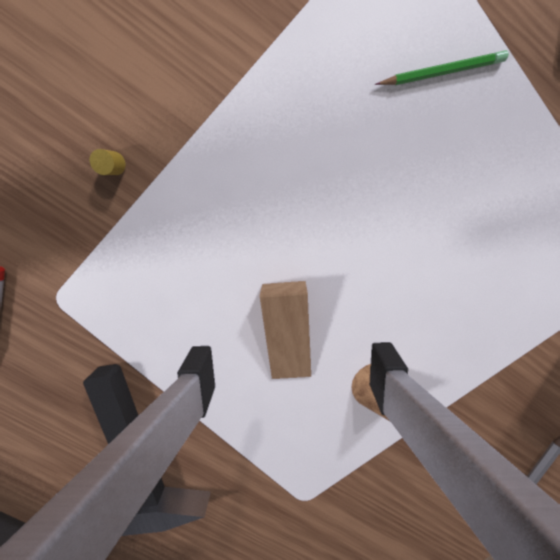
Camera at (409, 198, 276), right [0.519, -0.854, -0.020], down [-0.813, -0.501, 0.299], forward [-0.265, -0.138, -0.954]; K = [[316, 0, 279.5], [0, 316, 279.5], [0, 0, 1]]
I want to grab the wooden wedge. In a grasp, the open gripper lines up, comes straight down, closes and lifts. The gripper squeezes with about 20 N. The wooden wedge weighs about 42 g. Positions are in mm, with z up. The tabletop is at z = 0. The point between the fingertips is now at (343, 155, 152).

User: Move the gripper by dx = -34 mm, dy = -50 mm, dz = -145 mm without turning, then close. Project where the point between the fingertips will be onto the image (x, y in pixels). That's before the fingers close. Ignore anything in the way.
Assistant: (315, 331)

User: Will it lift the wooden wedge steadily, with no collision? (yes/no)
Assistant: no
